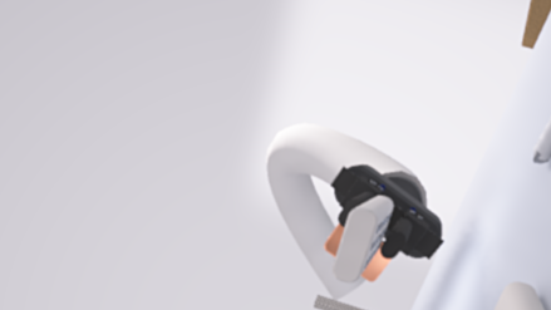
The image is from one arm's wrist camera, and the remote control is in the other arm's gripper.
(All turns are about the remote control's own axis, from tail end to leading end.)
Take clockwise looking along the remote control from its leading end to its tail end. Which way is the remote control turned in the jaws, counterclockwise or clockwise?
counterclockwise
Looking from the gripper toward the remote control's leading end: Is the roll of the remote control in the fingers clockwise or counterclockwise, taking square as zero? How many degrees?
clockwise, 19 deg
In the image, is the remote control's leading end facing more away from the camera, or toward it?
toward
